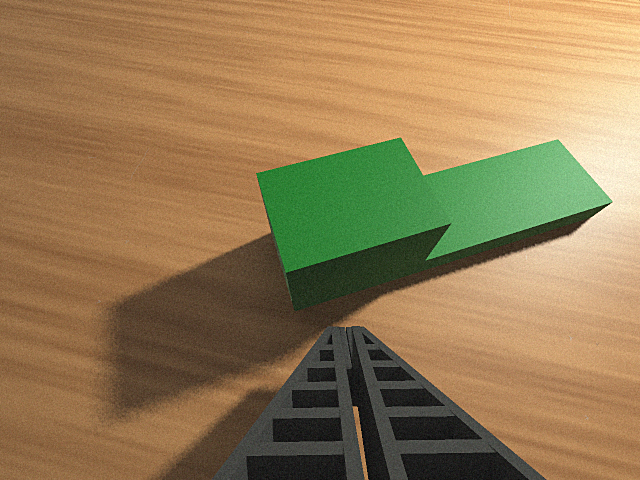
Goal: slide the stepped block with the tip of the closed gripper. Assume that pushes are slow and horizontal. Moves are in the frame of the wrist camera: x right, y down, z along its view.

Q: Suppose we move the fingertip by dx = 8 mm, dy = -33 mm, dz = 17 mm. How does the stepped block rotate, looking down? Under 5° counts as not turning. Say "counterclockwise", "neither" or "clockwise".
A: clockwise

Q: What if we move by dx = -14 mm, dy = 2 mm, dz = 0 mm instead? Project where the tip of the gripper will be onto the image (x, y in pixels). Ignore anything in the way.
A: (306, 347)

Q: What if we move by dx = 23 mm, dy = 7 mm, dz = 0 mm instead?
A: (409, 363)
